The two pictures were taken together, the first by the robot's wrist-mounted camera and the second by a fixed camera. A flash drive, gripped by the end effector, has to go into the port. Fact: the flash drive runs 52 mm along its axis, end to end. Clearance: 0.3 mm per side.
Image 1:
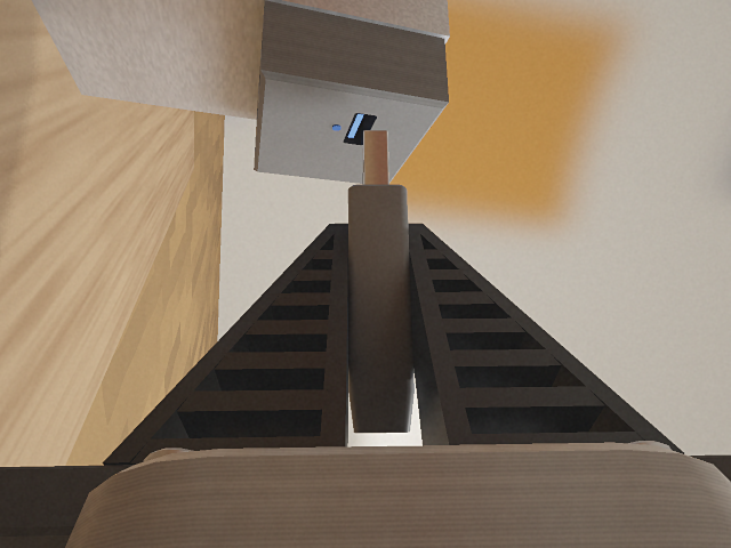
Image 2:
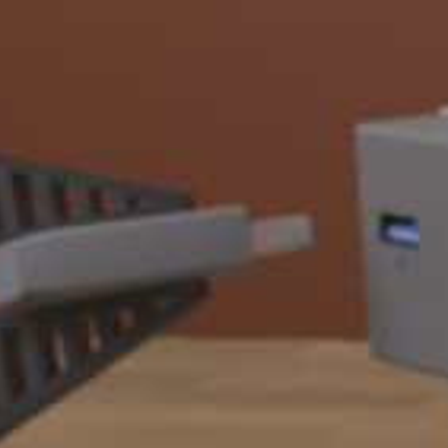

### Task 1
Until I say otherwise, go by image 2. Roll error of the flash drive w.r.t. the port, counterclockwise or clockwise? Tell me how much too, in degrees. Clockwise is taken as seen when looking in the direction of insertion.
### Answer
14° counterclockwise

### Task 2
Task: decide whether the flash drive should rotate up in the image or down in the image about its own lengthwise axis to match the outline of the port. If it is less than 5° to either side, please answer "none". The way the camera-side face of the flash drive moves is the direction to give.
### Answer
down

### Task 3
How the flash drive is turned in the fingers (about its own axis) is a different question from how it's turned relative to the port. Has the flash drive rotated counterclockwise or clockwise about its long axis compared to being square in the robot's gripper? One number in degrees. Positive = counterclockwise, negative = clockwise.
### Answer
0

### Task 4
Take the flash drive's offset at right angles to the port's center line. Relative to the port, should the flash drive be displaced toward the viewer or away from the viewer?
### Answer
Toward the viewer

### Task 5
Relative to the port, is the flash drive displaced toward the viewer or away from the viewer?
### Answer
Away from the viewer
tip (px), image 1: (374, 146)
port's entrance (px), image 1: (359, 130)
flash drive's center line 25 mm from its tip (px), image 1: (376, 270)
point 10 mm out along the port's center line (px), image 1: (359, 169)
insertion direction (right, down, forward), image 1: [-0.01, -0.97, 0.25]
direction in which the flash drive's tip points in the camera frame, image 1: [-0.01, -0.97, 0.25]
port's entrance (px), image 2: (398, 230)
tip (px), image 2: (295, 234)
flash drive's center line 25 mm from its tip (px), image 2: (157, 253)
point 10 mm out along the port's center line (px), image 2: (344, 237)
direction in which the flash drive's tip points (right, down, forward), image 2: [0.90, -0.09, 0.42]
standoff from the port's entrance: 11.9 mm
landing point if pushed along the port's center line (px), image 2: (359, 225)
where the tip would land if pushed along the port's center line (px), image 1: (373, 93)

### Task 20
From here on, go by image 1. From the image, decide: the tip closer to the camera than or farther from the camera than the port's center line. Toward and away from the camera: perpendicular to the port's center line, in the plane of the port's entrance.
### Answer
closer
